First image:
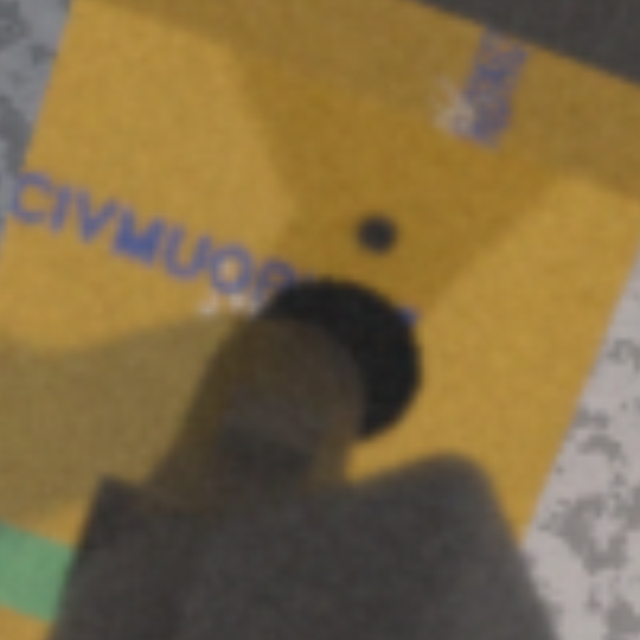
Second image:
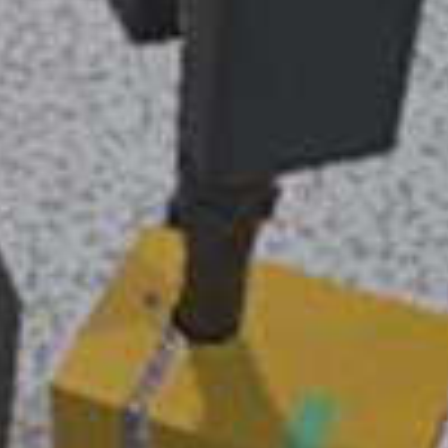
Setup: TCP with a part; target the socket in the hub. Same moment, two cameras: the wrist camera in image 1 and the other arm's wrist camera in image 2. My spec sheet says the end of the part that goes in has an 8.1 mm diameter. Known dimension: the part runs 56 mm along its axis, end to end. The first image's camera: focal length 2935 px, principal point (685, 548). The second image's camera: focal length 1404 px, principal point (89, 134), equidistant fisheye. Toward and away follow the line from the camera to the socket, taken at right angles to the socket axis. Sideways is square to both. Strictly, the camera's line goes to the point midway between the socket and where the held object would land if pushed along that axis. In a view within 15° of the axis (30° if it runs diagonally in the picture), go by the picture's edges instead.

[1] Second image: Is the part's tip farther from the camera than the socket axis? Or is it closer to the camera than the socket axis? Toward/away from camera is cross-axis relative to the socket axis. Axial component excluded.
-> Closer

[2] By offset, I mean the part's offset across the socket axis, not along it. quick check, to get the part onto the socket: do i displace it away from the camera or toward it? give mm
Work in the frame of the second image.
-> away from the camera, 2 mm

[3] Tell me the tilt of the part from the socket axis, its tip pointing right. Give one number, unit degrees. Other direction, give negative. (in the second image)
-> 0

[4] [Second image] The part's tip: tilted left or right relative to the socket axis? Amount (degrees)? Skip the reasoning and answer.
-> 0 degrees
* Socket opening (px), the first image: (332, 363)
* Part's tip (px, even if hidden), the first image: (284, 392)
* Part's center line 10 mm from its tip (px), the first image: (255, 477)
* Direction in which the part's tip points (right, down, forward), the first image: [0.01, -0.44, 0.90]
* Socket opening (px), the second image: (206, 317)
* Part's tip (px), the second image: (211, 313)
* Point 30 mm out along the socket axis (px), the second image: (222, 137)
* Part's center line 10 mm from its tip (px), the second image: (217, 256)
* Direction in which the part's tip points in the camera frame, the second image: [-0.01, 0.76, 0.65]
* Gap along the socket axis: 3 mm
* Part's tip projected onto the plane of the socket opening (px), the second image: (209, 329)
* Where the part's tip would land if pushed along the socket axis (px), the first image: (293, 369)

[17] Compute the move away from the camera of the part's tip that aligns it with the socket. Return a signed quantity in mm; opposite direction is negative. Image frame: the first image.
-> -1
